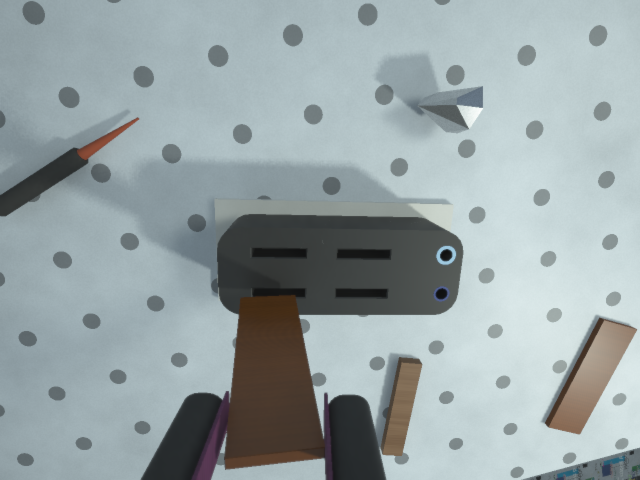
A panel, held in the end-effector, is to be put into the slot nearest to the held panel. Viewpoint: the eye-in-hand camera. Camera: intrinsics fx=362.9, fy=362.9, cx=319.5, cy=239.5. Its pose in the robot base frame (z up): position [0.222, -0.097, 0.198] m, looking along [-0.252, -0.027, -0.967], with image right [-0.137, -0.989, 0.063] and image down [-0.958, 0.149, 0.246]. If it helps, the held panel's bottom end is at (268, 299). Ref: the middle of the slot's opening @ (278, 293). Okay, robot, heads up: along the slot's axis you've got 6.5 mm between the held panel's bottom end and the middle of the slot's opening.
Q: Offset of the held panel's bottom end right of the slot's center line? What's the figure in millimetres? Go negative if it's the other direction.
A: -4.3
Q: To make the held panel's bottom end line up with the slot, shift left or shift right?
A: Right
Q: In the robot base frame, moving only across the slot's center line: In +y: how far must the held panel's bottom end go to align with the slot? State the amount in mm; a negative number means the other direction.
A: -4.5
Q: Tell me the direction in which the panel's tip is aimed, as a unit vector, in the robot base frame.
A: [0.10, 0.08, -0.99]
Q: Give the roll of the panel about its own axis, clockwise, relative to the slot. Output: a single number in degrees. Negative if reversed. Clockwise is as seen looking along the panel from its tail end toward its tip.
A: 0
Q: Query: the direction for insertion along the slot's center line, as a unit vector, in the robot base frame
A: [0.00, 0.00, -1.00]
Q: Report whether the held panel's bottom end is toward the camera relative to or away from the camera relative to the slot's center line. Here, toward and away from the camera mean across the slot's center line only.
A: Away
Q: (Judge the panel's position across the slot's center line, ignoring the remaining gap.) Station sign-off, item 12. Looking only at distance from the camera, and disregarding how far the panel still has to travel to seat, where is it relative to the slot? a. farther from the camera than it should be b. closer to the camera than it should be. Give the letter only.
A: a
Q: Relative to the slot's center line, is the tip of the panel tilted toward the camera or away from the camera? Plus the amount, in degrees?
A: Toward, 4°
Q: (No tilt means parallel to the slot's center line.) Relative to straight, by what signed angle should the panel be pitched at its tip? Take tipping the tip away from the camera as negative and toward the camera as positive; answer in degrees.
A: -4°
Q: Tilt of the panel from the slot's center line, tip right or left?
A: Left
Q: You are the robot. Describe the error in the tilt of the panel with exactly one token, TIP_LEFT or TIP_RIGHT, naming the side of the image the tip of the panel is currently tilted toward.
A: TIP_LEFT
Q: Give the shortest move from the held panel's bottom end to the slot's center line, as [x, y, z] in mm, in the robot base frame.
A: [-0.2, -4.5, 0.0]
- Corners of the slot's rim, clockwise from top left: (252, 288), (305, 289), (305, 297), (252, 297)
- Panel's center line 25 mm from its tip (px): (269, 330)
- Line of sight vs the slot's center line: 23°
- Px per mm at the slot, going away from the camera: 2.0
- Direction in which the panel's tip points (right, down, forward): [-0.16, -0.32, 0.93]
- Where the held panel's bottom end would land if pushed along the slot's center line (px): (269, 294)
